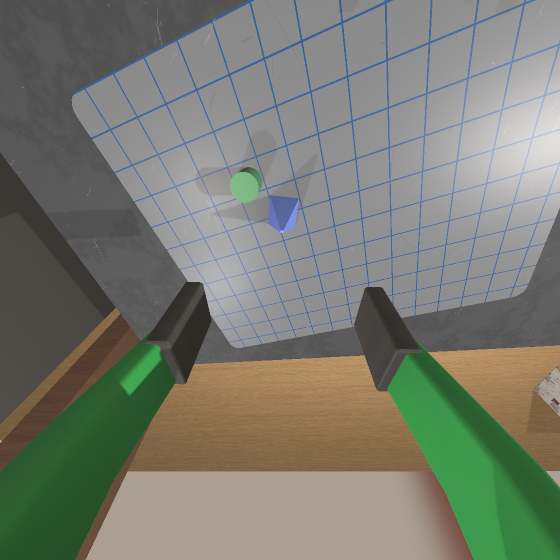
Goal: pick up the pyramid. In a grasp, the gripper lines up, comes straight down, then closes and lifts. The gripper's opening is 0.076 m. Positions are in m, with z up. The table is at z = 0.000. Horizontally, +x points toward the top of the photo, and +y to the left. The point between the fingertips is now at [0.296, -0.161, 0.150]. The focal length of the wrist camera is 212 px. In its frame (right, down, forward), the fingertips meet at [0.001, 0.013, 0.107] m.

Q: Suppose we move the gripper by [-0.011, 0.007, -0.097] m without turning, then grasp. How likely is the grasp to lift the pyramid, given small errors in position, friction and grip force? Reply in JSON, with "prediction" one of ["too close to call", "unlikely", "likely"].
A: {"prediction": "too close to call"}

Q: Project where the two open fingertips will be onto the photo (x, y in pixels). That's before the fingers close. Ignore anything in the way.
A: [235, 242] and [318, 244]
